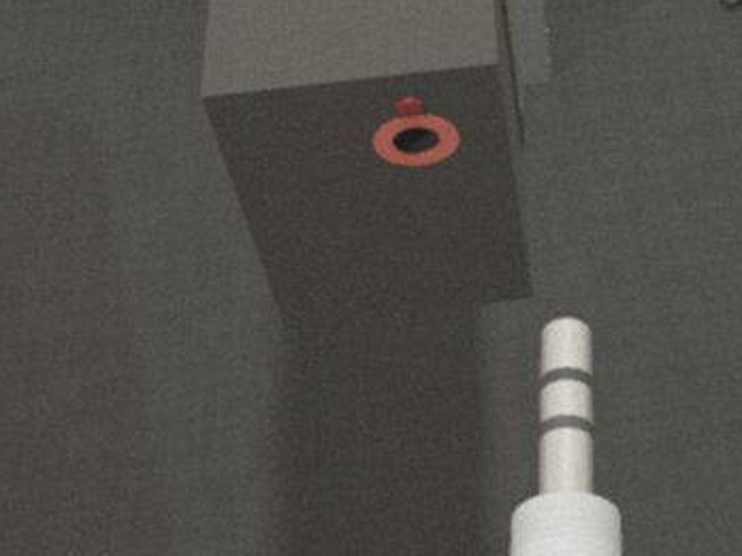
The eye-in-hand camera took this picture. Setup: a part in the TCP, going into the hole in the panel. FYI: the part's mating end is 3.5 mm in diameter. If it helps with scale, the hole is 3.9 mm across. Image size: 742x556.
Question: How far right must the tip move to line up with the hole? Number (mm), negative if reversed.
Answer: -10
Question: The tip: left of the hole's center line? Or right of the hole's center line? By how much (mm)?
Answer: right, 10 mm
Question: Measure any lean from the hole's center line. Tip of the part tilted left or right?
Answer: Right
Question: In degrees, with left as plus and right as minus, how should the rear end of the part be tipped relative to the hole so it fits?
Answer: -5°
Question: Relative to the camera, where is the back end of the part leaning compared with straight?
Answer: Toward the camera
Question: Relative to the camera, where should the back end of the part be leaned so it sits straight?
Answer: Away from the camera
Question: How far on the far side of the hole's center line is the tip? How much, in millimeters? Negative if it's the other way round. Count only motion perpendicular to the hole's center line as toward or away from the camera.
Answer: -5
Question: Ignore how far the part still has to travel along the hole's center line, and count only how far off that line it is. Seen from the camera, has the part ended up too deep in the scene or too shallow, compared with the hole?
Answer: Too shallow
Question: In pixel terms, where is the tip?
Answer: (566, 327)
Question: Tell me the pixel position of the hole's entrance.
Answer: (416, 140)
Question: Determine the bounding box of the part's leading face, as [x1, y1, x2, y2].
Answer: [548, 317, 583, 337]
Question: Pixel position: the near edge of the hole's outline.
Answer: (415, 126)
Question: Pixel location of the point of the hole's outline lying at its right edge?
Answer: (440, 138)
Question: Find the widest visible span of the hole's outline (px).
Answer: 49 px
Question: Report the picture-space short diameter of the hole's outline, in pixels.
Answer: 28 px
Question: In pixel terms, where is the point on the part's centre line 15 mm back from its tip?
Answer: (566, 535)
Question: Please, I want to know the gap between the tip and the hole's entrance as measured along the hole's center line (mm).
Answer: 20 mm
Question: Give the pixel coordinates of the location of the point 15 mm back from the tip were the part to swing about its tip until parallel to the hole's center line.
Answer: (586, 544)
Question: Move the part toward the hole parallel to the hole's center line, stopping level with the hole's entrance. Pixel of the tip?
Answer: (544, 94)
